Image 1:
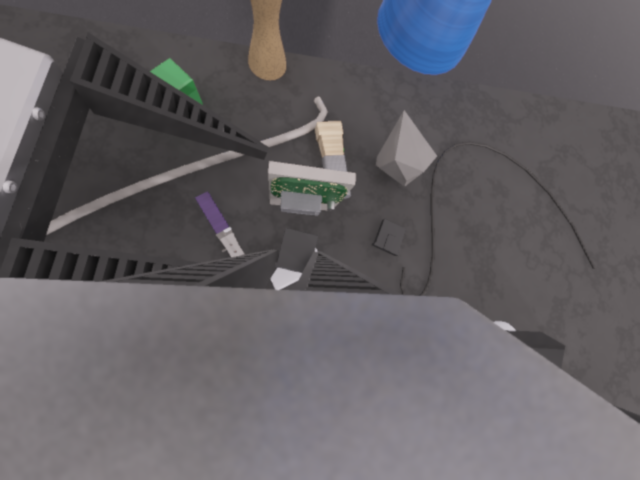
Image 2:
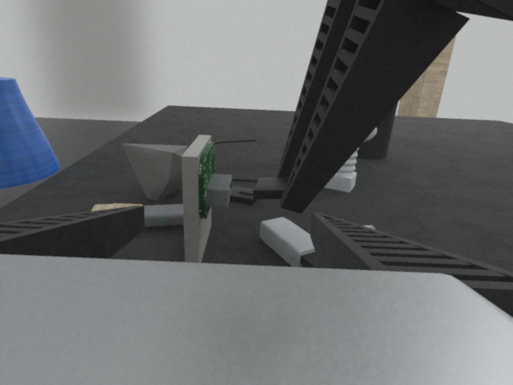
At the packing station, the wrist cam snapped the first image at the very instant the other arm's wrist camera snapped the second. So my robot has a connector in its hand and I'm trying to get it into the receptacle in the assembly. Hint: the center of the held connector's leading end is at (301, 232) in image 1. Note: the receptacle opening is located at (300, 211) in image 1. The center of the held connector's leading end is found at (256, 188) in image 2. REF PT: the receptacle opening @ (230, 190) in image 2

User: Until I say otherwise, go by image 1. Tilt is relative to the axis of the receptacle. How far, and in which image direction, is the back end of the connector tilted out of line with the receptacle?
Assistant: 8° to the left
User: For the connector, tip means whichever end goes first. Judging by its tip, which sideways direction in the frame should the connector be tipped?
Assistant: Left
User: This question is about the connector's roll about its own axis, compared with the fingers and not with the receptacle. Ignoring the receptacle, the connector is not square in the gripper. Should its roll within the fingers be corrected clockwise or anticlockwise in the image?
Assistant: Anticlockwise
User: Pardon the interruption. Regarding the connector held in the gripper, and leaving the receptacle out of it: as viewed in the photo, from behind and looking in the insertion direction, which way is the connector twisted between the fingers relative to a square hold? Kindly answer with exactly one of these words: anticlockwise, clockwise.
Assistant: clockwise
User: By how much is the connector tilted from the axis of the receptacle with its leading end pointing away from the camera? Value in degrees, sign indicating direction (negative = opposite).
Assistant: 8
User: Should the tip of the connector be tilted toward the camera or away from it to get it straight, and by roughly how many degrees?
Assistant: Toward the camera, 8°
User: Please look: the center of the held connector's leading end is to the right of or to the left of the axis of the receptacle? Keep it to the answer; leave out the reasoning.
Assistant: right
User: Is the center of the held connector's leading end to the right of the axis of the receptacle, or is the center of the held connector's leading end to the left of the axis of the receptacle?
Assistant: right
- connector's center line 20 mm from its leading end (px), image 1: (294, 264)
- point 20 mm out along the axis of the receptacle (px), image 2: (268, 192)
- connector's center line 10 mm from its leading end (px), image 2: (275, 187)
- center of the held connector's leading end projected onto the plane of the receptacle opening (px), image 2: (230, 186)
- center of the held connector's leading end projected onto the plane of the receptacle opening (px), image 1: (303, 211)
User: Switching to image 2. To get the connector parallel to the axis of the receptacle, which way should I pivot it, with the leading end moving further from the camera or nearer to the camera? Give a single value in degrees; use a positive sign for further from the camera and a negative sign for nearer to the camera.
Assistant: -11
